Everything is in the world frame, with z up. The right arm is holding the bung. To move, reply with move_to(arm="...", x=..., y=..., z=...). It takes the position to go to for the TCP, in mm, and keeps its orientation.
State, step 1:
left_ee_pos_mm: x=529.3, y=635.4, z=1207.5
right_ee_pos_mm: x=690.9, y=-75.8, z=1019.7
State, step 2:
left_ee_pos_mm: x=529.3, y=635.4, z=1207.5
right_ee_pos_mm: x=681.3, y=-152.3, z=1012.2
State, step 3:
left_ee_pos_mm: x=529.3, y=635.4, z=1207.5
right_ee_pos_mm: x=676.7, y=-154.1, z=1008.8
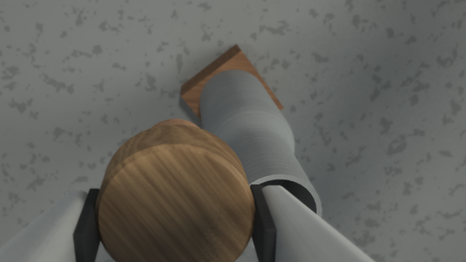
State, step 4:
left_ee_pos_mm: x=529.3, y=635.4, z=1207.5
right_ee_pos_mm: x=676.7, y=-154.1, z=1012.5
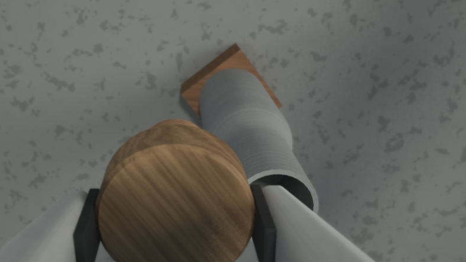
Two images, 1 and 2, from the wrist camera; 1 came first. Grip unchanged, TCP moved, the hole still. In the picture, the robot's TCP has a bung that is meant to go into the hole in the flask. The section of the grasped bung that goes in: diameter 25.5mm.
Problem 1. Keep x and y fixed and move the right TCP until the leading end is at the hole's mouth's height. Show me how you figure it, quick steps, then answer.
Now at x=676.7, y=-154.1, z=1012.5
Move by x=0.0, y=0.0, z=-10.4
x: 676.7 + 0.0 = 676.7
y: -154.1 + 0.0 = -154.1
z: 1012.5 - 10.4 = 1002.1
Answer: move_to(arm="right", x=676.7, y=-154.1, z=1002.1)
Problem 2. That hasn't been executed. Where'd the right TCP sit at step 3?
x=676.7, y=-154.1, z=1008.8
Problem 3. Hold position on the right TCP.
move_to(arm="right", x=676.7, y=-154.1, z=1012.5)
